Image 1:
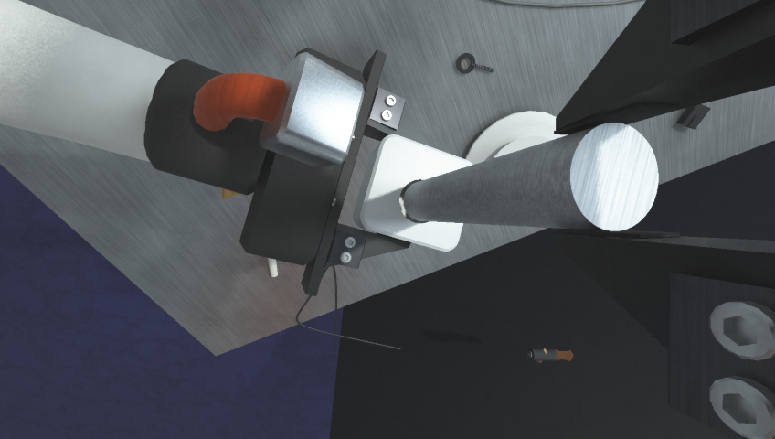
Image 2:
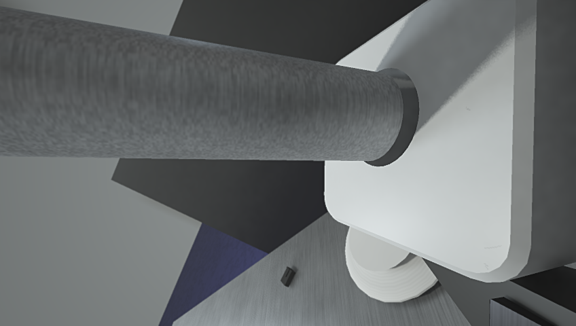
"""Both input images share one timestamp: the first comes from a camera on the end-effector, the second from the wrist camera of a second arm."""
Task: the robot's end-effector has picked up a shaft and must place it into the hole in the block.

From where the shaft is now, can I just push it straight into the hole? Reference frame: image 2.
Yes. It's lined up and straight, so guide it straight in.
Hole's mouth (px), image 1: x=420, y=201
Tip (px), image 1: x=422, y=201
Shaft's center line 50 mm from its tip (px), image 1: x=467, y=195
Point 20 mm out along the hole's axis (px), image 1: x=434, y=199
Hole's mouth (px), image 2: x=378, y=118
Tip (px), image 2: x=369, y=118
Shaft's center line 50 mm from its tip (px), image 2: x=122, y=95
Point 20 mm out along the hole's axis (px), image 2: x=303, y=112
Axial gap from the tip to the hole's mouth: 2.8 mm
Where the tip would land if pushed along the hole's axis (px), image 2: x=378, y=118
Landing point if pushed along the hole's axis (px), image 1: x=420, y=201
